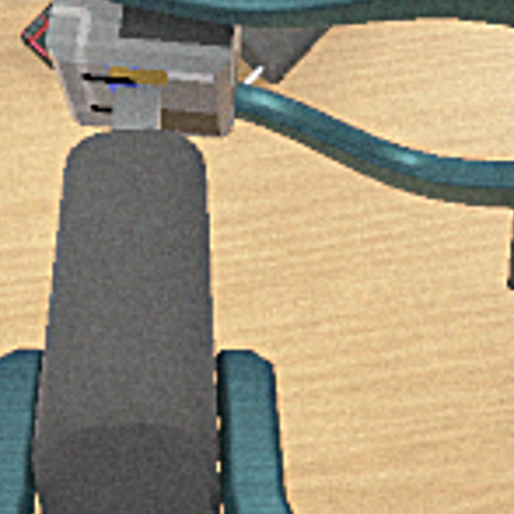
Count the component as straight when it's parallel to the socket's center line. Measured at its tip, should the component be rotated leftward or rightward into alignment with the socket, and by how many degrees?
Rightward, 4°

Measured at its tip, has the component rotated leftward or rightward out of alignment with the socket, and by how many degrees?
Leftward, 4°

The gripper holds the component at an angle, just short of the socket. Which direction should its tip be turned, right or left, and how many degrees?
Right, 4 degrees

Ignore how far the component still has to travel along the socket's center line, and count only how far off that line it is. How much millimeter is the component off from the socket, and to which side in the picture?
4.6 mm to the right

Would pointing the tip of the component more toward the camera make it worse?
No

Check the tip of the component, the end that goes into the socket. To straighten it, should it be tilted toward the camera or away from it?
Toward the camera

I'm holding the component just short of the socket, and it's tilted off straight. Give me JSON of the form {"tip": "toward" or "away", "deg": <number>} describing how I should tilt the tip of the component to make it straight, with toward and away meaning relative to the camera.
{"tip": "toward", "deg": 31}
